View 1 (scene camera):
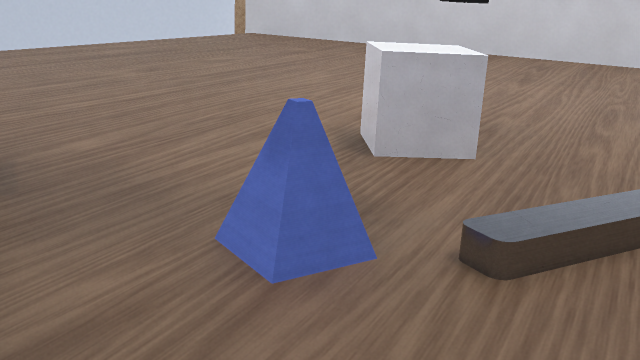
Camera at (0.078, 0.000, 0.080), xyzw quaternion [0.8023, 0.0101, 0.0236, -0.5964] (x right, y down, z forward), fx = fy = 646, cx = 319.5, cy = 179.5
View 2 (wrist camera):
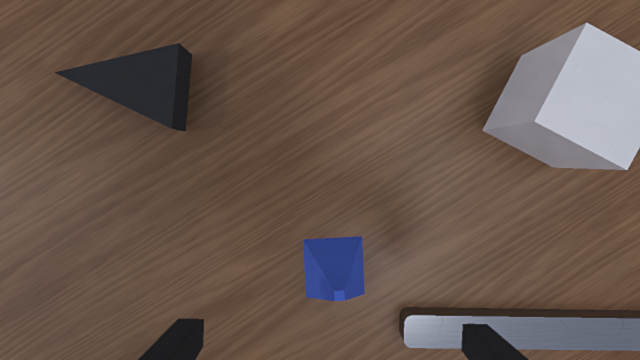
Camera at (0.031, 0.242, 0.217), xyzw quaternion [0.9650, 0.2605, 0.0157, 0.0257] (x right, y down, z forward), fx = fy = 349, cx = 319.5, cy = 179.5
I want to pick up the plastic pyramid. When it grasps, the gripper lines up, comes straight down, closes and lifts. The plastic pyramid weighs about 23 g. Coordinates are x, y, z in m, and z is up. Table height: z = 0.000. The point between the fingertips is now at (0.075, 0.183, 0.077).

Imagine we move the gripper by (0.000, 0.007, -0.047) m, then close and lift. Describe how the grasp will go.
It's held firmly, and lifts cleanly.

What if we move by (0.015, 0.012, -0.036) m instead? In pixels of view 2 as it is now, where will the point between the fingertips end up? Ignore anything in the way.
(366, 293)

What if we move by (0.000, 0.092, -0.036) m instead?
(421, 146)
